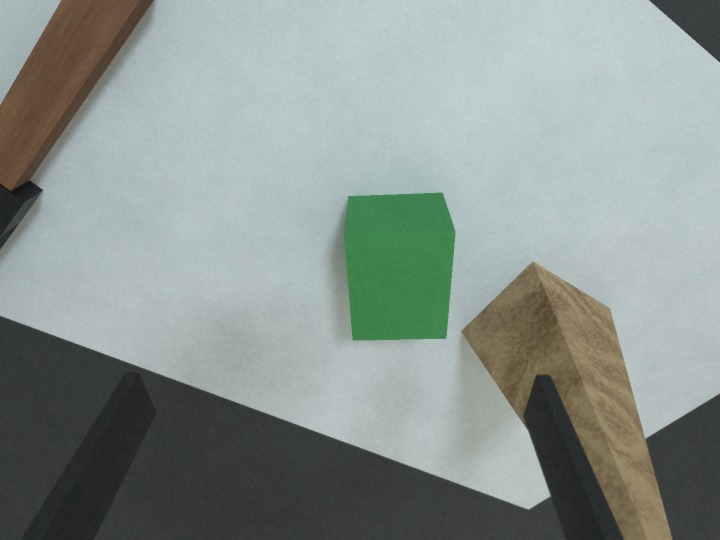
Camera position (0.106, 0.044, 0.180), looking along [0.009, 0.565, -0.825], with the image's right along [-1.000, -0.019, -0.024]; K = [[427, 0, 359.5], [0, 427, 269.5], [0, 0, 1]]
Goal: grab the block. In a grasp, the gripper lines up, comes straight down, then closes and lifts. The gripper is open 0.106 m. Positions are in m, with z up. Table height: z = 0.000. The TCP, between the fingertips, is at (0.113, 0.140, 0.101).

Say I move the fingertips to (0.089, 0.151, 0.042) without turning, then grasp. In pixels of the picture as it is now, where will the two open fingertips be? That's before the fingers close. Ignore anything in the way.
(275, 297) and (537, 297)

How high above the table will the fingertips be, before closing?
0.042 m

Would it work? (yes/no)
no

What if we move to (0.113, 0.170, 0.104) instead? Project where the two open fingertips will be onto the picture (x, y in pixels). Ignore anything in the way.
(170, 462) and (507, 466)

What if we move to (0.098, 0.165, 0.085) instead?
(229, 403) and (538, 406)

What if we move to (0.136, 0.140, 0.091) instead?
(88, 362) and (439, 364)
